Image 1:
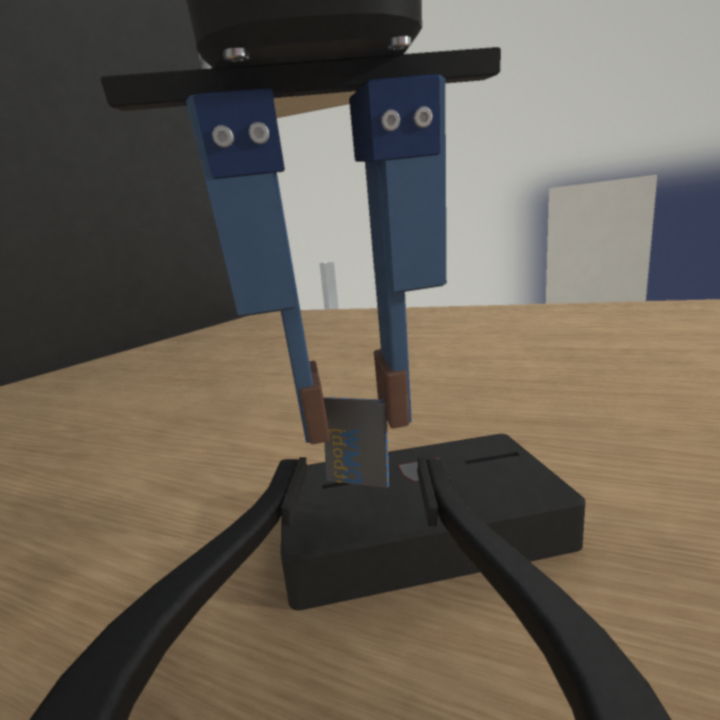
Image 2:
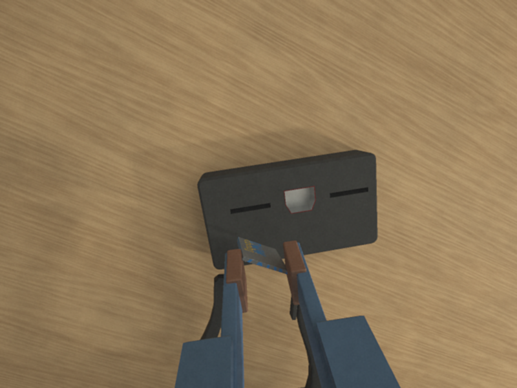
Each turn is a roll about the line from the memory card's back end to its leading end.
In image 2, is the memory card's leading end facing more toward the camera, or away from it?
away

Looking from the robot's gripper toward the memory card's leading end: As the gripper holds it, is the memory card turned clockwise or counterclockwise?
clockwise

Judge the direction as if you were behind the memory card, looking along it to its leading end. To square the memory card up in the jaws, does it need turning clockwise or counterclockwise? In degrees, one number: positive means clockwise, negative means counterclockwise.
-29

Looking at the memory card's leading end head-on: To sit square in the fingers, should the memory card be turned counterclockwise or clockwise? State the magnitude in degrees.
29 degrees clockwise

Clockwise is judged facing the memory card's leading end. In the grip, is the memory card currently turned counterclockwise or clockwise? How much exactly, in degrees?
29 degrees counterclockwise
